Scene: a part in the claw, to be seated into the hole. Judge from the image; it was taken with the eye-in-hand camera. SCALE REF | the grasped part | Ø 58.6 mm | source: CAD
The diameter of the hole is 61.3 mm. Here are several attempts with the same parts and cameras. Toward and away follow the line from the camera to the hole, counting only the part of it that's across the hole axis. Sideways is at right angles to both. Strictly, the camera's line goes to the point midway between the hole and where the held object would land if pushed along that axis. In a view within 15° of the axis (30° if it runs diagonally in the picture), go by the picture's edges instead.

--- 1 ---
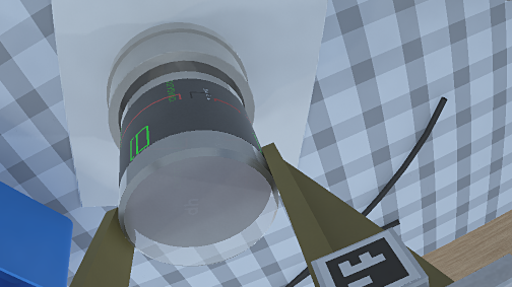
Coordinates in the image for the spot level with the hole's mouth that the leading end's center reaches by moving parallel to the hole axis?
(182, 119)
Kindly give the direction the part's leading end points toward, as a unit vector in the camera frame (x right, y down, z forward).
[-0.12, -0.61, 0.78]
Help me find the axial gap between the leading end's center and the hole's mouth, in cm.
0.64 cm

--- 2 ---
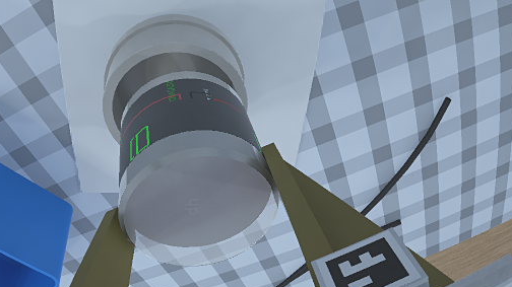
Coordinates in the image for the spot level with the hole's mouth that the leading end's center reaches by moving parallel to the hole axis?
(182, 113)
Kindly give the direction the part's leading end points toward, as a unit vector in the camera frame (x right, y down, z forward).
[-0.12, -0.61, 0.78]
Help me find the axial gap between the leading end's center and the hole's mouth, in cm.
1.15 cm

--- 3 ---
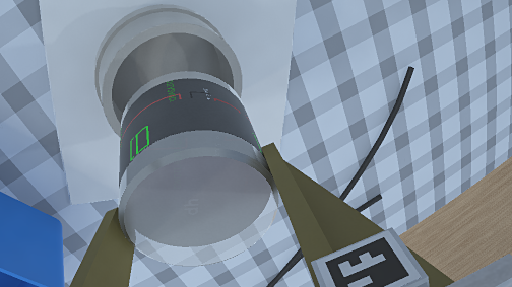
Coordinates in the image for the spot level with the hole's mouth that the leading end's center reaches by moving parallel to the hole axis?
(175, 110)
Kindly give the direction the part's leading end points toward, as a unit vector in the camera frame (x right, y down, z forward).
[-0.12, -0.61, 0.78]
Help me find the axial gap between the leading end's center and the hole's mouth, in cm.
1.70 cm

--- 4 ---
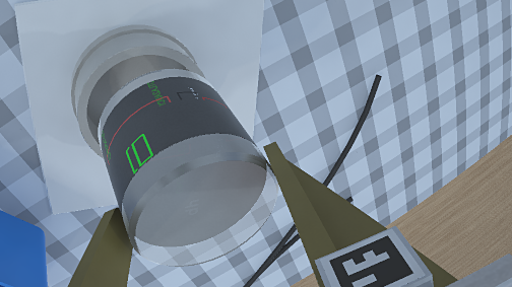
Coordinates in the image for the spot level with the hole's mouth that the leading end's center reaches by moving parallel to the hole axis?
(148, 98)
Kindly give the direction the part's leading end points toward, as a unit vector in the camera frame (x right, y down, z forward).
[-0.34, -0.64, 0.69]
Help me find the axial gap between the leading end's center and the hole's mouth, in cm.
2.78 cm

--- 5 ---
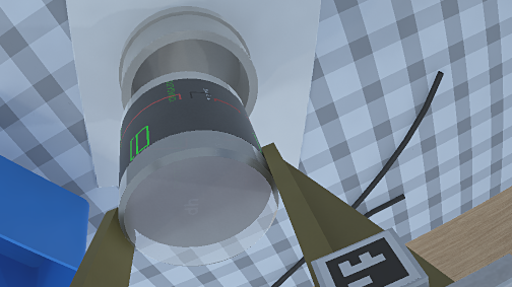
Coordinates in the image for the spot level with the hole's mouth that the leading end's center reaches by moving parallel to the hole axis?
(179, 100)
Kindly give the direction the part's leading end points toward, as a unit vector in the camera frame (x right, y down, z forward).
[-0.12, -0.61, 0.78]
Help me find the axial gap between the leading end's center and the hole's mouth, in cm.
2.50 cm

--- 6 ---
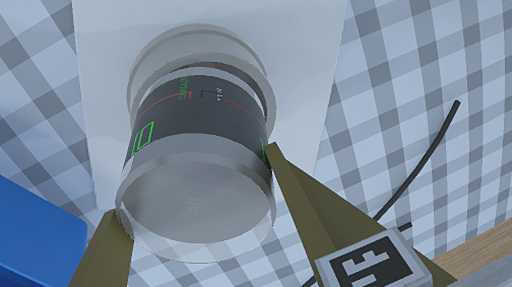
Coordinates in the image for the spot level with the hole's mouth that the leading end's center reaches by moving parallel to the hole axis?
(199, 115)
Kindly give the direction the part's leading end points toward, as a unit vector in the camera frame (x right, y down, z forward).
[0.04, -0.66, 0.75]
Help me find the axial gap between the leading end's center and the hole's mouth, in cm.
0.49 cm

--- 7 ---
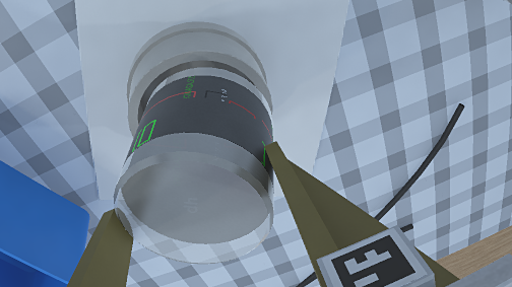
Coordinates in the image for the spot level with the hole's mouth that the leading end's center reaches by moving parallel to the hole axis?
(207, 110)
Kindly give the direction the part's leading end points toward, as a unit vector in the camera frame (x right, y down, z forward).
[0.12, -0.66, 0.75]
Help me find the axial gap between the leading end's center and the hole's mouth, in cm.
0.96 cm

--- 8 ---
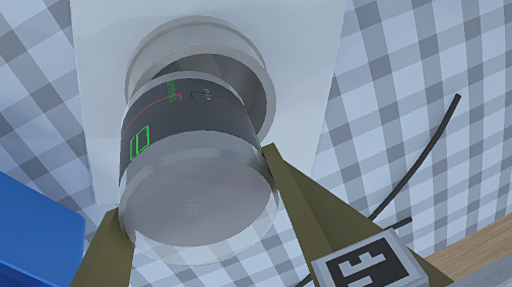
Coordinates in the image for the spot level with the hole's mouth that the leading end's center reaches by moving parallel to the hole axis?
(183, 121)
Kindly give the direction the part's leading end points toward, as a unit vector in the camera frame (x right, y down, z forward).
[-0.11, -0.62, 0.78]
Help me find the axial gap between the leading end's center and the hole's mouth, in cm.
0.39 cm
